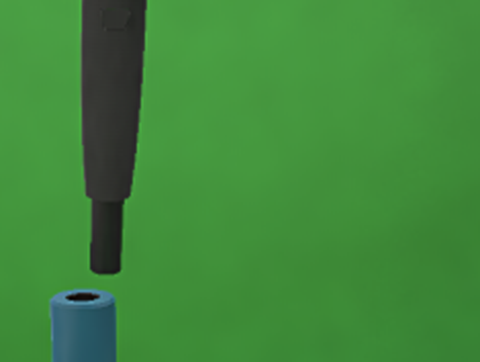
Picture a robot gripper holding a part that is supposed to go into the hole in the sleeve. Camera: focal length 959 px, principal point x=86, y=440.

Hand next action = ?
Swing the part's tail end 3° left and 8° away from the camera, pivoting on its tip. Shift the part 3 mm left and 7 mm away from the camera. Then slide it straight in.
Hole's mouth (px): x=82, y=296
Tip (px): x=105, y=269
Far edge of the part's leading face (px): x=105, y=264
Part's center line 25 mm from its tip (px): x=113, y=38
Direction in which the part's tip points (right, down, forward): [-0.02, 0.85, 0.52]
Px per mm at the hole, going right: 8.0
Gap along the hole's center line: 5 mm
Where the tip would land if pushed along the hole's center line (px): x=106, y=312
